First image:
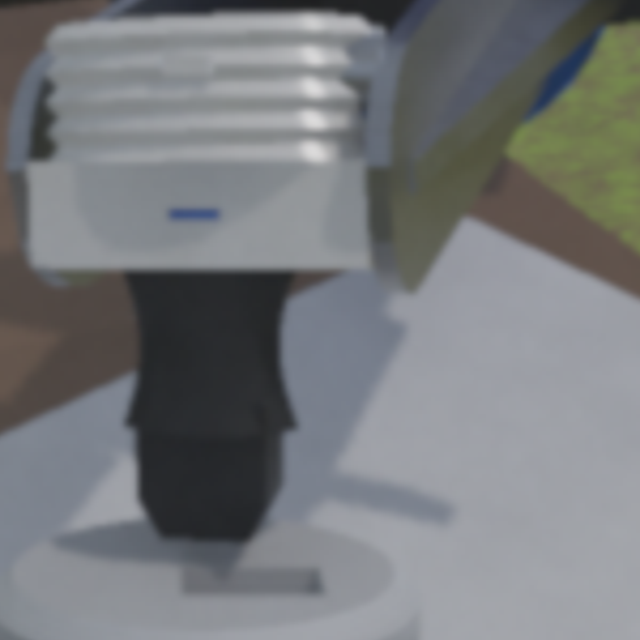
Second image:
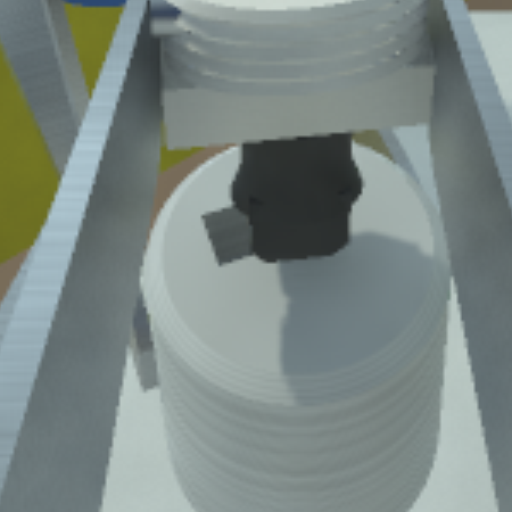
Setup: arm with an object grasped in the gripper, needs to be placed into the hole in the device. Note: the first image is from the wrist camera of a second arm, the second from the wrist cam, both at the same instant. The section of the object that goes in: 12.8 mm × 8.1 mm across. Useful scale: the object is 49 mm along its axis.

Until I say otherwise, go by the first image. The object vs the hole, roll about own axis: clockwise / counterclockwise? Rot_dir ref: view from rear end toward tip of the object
clockwise
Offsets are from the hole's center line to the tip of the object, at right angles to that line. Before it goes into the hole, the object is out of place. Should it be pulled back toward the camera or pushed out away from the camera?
Pulled back
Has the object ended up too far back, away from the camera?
Yes
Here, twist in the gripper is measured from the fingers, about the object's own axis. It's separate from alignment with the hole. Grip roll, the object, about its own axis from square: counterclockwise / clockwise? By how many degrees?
6 degrees counterclockwise
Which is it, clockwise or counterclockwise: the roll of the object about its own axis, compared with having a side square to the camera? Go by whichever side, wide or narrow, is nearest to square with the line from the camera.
clockwise
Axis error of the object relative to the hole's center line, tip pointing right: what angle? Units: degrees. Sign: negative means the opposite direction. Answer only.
1
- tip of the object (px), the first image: (211, 534)
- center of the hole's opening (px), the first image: (251, 580)
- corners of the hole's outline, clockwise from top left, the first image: (181, 566), (318, 566), (326, 594), (180, 594)
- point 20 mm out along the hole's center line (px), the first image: (253, 370)
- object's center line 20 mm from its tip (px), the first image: (209, 331)
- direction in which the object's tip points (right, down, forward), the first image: [0.01, 0.98, 0.17]
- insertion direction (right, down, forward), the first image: [0.00, 0.98, 0.19]
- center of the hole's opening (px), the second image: (255, 225)
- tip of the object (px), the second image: (296, 241)
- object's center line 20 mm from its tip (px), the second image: (296, 138)
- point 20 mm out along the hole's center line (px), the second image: (250, 123)
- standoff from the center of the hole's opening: 2.7 mm
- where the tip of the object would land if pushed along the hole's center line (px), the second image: (297, 254)
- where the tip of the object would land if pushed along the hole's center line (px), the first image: (211, 560)
